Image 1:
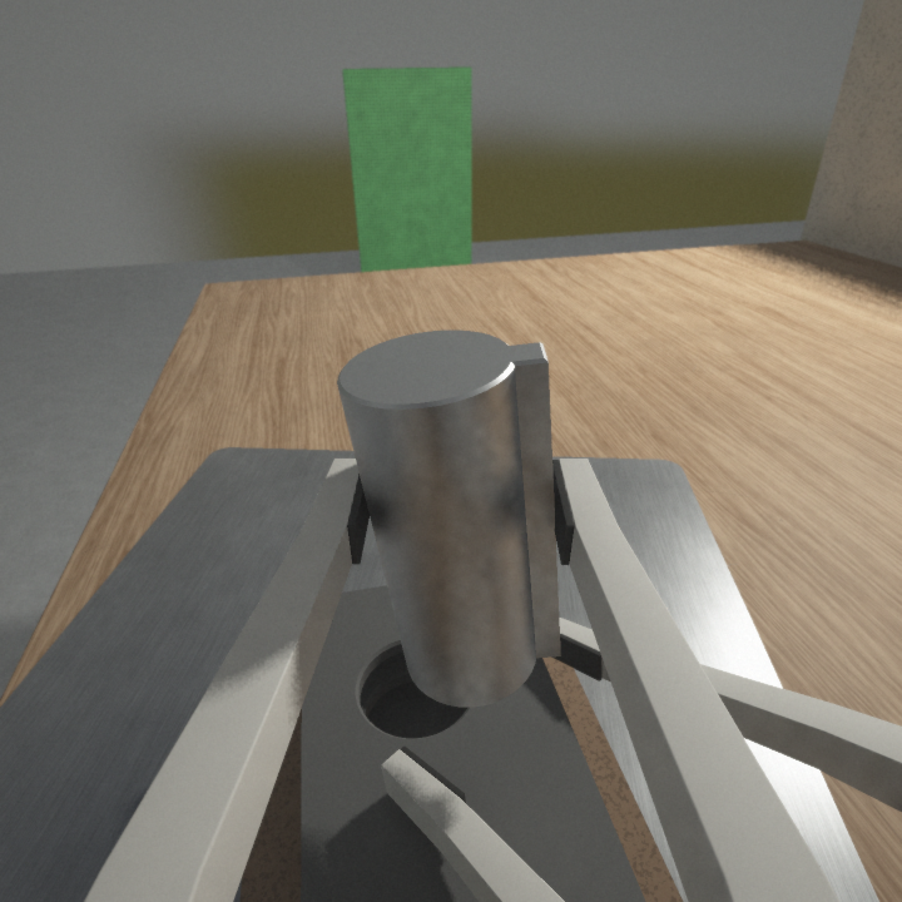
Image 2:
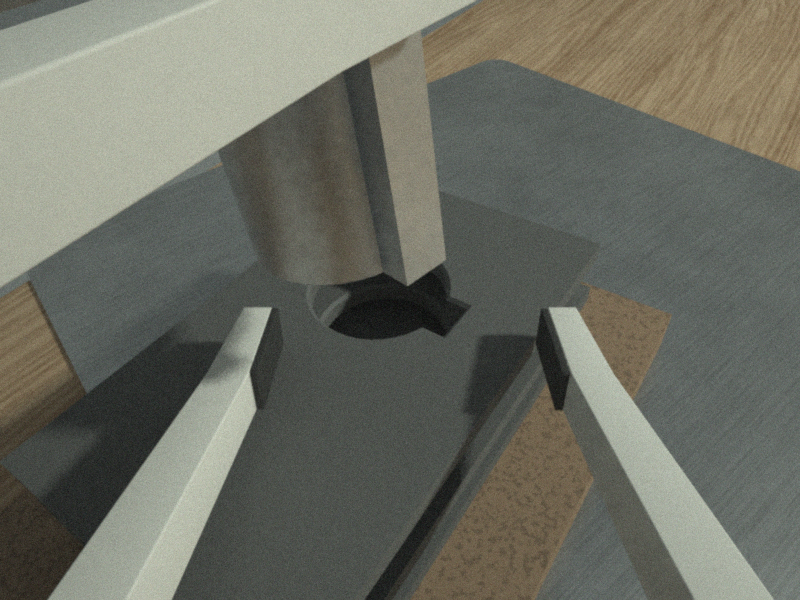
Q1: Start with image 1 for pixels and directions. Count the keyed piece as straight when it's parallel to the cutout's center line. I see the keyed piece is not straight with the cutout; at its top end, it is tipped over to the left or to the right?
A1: It is tipped to the left.
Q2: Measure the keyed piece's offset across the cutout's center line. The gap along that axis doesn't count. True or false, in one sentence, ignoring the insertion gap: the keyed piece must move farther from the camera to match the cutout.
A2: True, it must move farther from the camera.
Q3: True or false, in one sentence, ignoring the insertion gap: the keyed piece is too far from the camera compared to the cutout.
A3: False, it is not too far from the camera.
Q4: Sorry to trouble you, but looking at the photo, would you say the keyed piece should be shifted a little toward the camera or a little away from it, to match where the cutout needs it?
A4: away
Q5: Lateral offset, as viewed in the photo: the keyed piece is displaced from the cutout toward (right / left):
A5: Right
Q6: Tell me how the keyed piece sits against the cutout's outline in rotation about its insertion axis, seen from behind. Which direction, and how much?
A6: Clockwise, 13 degrees
